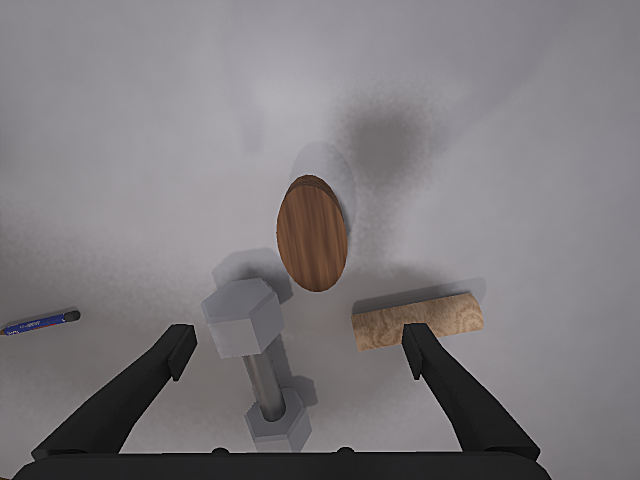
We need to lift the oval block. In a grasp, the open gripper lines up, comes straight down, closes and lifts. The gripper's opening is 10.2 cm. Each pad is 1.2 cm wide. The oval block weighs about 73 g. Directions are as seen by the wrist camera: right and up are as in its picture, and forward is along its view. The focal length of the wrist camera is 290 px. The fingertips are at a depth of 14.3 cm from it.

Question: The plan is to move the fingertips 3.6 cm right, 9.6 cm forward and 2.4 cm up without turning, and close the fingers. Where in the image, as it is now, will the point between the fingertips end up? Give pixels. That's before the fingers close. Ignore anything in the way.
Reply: [350, 267]

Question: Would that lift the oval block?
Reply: No.

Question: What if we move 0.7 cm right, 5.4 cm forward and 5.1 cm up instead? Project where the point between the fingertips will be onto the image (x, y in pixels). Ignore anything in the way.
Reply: [315, 232]

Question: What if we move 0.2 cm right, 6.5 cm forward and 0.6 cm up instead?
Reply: [308, 295]

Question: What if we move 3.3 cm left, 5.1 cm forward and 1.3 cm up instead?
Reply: [255, 288]

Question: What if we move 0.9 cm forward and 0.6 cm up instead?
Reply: [300, 316]

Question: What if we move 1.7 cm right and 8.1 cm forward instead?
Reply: [328, 299]

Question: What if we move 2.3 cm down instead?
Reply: [299, 379]

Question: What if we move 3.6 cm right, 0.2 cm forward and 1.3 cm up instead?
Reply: [370, 305]

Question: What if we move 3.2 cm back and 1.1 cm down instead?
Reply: [293, 388]
